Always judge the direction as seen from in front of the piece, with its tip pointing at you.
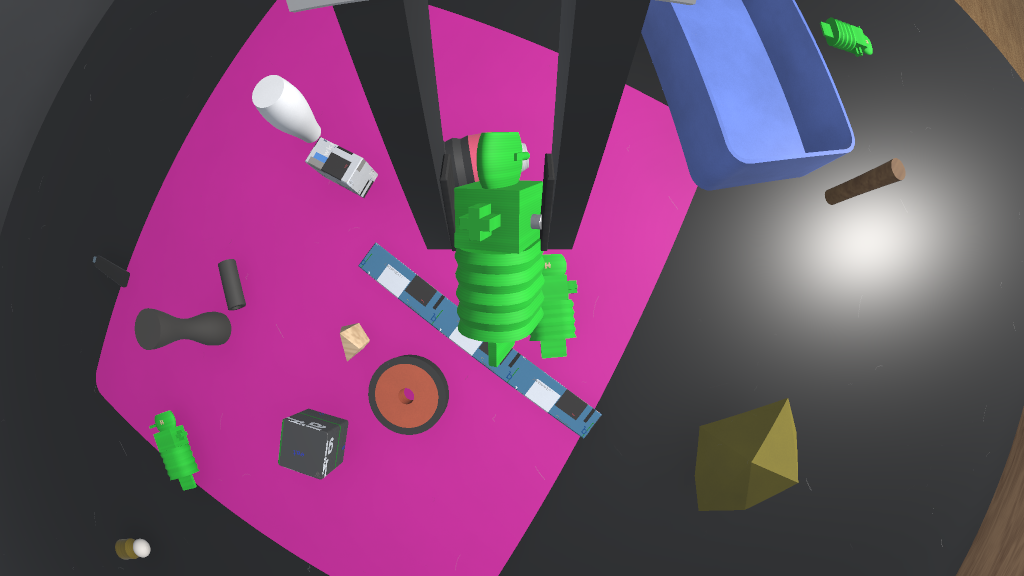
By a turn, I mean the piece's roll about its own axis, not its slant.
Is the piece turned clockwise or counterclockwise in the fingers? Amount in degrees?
Counterclockwise, 19.7°
